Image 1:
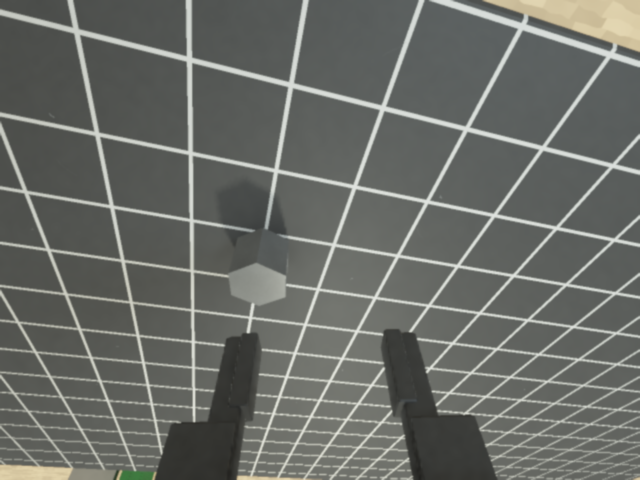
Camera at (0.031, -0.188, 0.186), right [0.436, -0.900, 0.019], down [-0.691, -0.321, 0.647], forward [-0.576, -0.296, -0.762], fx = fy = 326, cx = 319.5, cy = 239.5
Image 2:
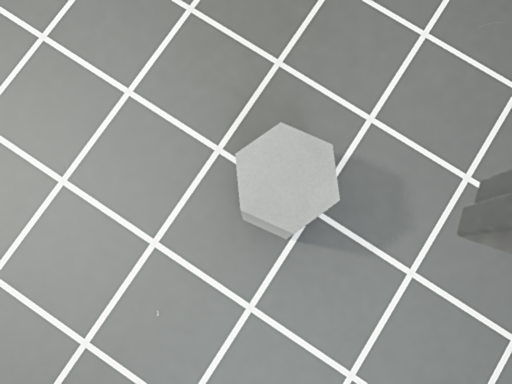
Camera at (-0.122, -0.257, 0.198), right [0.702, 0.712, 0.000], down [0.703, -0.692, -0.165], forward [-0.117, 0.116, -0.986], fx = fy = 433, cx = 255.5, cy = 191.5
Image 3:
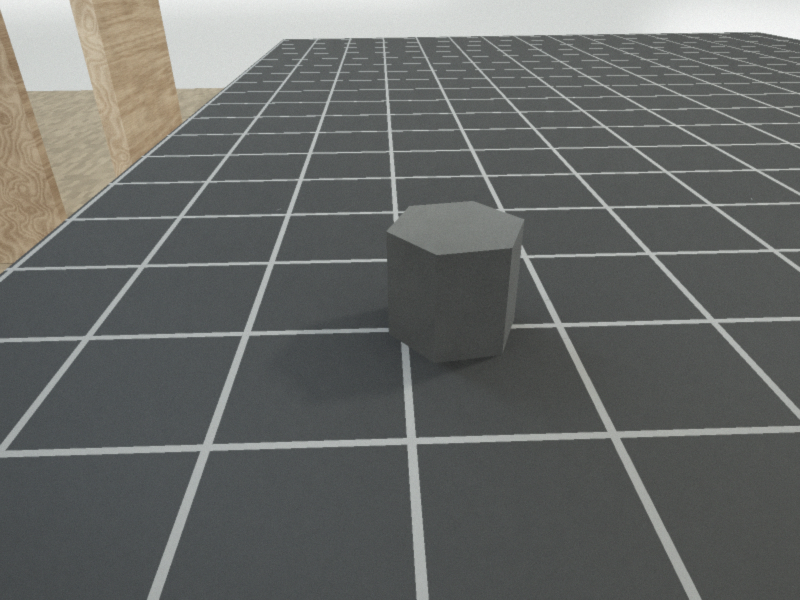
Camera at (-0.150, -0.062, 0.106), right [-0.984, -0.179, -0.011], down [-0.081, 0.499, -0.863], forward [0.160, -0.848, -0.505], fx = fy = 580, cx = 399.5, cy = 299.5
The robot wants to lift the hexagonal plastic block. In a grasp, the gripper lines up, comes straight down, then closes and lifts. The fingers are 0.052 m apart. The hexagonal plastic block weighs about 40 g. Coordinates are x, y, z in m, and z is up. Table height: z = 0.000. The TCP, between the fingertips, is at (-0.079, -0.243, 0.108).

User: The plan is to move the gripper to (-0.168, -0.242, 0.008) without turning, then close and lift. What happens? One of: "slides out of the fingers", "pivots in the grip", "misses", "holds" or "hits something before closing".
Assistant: misses

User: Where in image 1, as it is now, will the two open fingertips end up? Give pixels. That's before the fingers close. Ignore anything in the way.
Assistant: (237, 289) and (301, 287)

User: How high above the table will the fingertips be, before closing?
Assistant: 0.008 m
